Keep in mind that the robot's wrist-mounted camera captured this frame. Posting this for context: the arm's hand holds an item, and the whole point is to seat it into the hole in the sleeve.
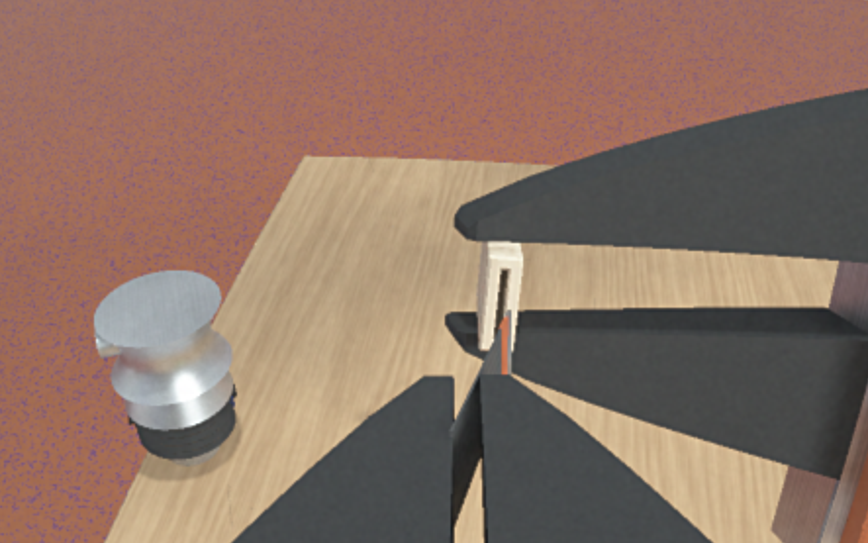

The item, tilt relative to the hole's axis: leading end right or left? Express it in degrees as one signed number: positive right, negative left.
8.4
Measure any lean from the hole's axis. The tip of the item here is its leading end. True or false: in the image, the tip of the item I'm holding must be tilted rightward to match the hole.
False
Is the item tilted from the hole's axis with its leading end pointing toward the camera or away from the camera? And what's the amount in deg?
away, 6.9 degrees
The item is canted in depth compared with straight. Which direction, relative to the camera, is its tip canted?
Away from the camera
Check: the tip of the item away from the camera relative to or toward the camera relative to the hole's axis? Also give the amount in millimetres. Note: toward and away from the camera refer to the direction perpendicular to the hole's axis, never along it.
away, 3.7 mm
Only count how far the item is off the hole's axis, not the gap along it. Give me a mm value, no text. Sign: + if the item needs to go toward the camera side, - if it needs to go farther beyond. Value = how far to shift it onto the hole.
3.7
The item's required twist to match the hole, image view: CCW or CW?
CW
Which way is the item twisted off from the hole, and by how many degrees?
Counterclockwise, 5.9°
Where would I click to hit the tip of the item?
(509, 344)
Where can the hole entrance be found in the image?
(500, 305)
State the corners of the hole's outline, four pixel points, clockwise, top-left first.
(500, 269), (509, 270), (501, 340), (493, 340)
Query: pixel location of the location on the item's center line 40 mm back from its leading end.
(460, 459)
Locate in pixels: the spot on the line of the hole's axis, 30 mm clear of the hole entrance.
(511, 397)
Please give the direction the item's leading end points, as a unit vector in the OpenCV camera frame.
[0.17, -0.36, 0.92]
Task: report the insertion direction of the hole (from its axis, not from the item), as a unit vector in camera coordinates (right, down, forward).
[0.01, -0.46, 0.89]
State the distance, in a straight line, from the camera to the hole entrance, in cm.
13.1 cm
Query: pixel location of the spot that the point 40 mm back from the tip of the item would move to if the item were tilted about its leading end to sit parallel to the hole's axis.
(528, 500)
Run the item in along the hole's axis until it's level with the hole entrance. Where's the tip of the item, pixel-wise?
(507, 329)
